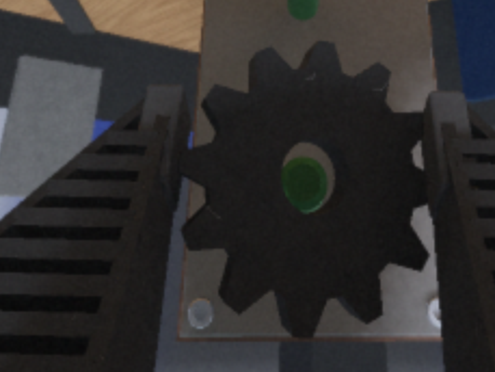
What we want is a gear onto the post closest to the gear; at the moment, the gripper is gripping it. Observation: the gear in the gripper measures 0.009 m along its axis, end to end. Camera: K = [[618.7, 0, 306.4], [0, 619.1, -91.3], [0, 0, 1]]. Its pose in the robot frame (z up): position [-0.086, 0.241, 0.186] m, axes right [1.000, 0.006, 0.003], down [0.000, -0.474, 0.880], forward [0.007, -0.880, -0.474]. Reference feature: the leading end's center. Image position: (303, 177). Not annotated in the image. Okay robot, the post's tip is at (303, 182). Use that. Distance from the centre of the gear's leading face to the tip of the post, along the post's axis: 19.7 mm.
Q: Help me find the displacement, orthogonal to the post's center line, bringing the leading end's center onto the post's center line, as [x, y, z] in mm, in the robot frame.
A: [0.0, 0.0, -0.7]

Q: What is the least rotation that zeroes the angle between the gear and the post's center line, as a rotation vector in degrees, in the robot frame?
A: [-4, 0, 12]

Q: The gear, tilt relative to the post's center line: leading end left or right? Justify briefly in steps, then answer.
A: Leading end at (303, 177)
10 mm back along its center line: (316, 175)
If it were straight, that would be at (303, 171)
The difference has a component of 13.7 px right
At about 6.34 px/mm, that's 13.7 / 6.34 = 2.2 mm
Its tail end leans asin(2.2 / 10) = 13° that way, so its leading end points left
Answer: left

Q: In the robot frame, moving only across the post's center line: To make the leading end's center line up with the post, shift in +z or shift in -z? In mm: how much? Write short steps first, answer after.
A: Move right ≈ 0.0 mm, along [1.00, 0.00, 0.00]
Move down in the image ≈ -0.7 mm, along [0.00, 0.00, 1.00]
z: 0.0 × 0.0 + -0.7 × 1.0 = -0.7 mm
Answer: -z, 0.7 mm

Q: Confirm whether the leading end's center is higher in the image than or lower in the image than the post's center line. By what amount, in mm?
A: lower, 0.7 mm

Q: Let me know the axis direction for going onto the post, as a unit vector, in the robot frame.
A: [0.00, -1.00, 0.00]
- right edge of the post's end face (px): (320, 182)
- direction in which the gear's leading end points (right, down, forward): [-0.22, 0.41, 0.89]
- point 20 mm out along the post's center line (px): (303, 172)
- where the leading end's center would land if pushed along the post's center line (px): (303, 186)
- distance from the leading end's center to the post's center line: 0.7 mm
